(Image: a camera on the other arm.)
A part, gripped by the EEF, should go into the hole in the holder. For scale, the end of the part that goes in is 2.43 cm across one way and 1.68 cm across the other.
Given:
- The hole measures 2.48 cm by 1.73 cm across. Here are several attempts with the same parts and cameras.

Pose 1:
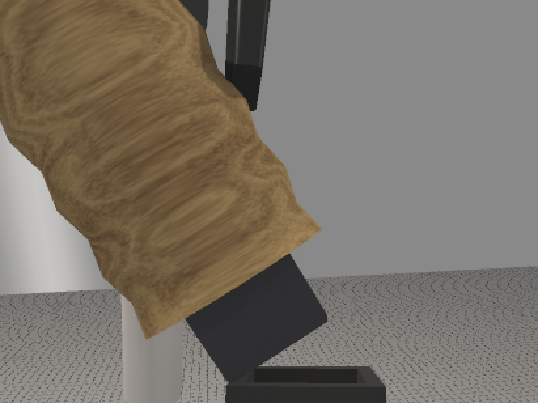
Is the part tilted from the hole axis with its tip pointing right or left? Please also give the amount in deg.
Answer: Right, 31°
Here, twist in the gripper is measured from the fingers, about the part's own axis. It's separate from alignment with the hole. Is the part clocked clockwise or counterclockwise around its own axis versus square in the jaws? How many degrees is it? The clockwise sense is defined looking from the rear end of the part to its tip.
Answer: Counterclockwise, 1°
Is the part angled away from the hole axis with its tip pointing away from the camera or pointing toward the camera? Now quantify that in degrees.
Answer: Away, 8°
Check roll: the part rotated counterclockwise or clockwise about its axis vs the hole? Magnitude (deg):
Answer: Counterclockwise, 10°
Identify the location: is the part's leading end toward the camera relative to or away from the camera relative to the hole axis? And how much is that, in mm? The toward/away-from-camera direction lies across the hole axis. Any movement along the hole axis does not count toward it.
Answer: Toward, 1 mm
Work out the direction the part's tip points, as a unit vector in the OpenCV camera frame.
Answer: [0.52, 0.84, 0.17]
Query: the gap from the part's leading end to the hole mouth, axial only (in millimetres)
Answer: 7 mm

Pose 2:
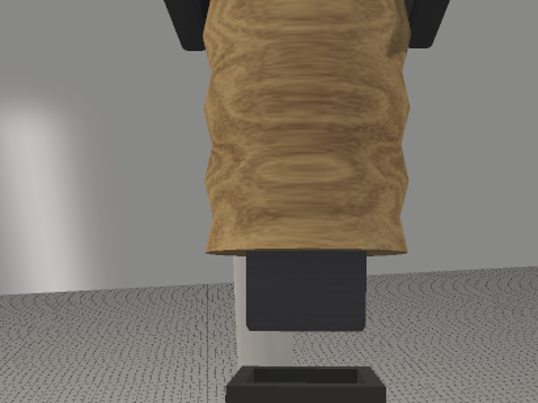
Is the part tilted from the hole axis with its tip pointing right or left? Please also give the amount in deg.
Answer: 0°
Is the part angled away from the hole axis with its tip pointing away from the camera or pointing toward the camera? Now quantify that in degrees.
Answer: 0°
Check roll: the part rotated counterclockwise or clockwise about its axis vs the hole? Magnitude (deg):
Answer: 0°
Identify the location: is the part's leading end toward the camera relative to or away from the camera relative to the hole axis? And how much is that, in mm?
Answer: 0 mm
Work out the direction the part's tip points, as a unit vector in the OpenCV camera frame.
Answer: [0.00, 1.00, 0.06]
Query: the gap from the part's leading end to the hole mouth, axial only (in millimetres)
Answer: 11 mm

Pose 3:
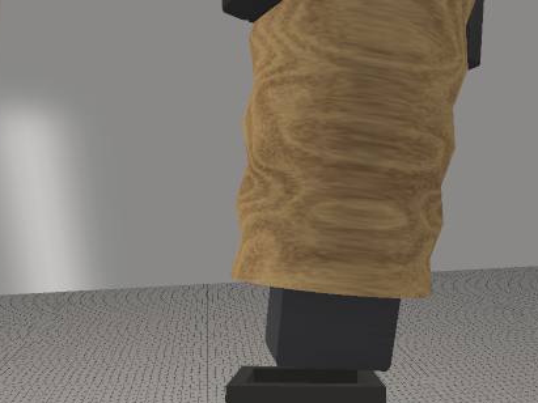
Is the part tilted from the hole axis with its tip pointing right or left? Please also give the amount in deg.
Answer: Left, 6°
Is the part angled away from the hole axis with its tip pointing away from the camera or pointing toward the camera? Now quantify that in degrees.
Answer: Away, 7°
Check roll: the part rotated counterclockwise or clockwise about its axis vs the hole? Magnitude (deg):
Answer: Counterclockwise, 13°
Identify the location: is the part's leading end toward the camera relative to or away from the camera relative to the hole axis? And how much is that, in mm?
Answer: 0 mm
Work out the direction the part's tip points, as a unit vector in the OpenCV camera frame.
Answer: [-0.10, 0.98, 0.18]
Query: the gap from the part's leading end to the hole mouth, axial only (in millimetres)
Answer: 4 mm

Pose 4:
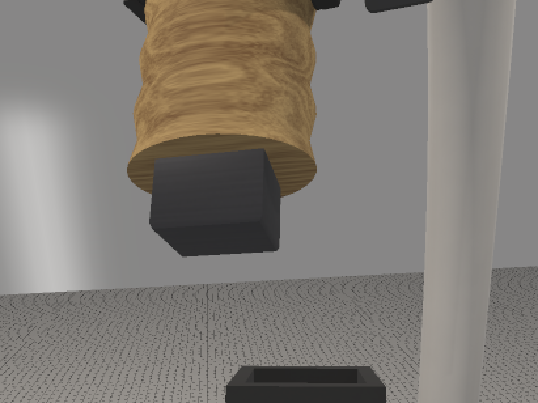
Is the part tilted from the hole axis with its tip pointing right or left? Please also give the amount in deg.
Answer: Left, 2°
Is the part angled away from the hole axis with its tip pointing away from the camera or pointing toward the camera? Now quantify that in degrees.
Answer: Toward, 18°
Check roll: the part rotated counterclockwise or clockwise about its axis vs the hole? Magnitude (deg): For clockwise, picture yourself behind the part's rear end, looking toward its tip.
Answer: Clockwise, 9°
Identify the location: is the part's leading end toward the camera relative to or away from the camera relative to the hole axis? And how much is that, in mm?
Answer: Away, 2 mm
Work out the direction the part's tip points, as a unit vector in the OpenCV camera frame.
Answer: [-0.01, 0.97, -0.26]
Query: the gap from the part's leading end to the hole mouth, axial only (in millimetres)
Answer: 30 mm

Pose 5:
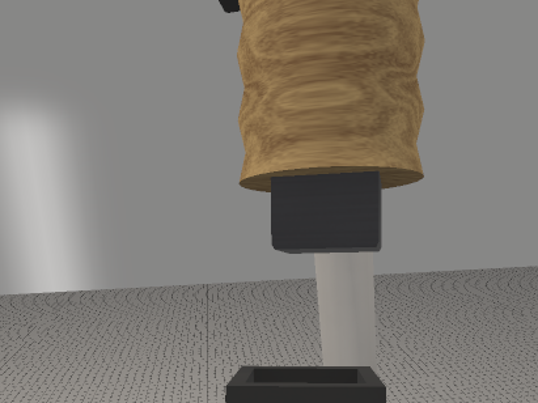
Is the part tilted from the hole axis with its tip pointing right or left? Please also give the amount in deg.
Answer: Right, 1°
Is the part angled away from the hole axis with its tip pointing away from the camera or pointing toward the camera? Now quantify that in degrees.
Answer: 0°
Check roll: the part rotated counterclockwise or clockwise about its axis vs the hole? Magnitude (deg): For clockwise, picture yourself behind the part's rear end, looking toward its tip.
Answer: Clockwise, 11°
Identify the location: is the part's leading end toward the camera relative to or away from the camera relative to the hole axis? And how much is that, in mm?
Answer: Away, 11 mm
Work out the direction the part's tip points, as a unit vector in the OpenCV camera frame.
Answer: [0.01, 1.00, 0.06]
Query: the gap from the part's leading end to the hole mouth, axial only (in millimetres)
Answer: 28 mm

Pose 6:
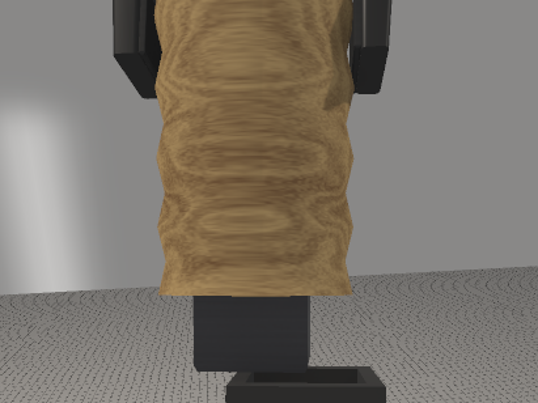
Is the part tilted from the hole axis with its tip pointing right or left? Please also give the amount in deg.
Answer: 0°
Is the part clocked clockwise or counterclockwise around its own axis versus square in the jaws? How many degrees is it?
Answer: 0°
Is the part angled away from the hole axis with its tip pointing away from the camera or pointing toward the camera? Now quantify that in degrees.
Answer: 0°
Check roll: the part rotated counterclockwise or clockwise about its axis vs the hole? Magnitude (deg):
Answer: Clockwise, 2°
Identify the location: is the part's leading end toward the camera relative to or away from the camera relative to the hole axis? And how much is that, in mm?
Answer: Away, 4 mm
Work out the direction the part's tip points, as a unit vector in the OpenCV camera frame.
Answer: [0.00, 1.00, 0.06]
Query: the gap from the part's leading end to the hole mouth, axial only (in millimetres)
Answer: 1 mm

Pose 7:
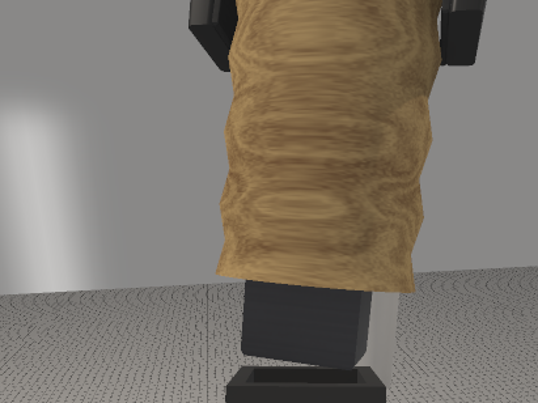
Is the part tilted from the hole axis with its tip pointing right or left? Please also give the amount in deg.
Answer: Left, 5°
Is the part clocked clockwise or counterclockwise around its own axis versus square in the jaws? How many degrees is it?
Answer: 0°
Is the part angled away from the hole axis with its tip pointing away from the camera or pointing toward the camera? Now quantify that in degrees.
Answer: Away, 4°
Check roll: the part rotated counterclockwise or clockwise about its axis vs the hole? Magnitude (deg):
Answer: Clockwise, 15°
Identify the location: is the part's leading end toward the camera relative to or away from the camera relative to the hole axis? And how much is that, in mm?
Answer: 0 mm
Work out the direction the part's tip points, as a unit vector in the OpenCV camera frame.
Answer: [-0.08, 0.99, 0.12]
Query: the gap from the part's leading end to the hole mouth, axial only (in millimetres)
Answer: 4 mm

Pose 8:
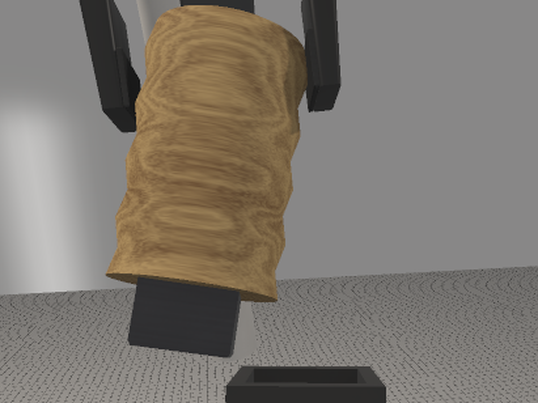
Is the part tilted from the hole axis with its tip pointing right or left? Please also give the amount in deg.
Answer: Left, 9°
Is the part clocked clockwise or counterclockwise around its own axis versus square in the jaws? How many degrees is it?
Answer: Counterclockwise, 2°
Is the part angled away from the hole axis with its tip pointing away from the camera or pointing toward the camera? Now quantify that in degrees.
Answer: Toward, 8°
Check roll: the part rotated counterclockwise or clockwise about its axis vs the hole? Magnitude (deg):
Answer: Counterclockwise, 5°
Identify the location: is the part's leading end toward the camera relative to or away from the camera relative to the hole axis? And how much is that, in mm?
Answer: Away, 19 mm
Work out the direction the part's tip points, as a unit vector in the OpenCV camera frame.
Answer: [-0.13, 0.99, -0.10]
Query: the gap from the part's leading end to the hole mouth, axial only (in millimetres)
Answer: 3 mm
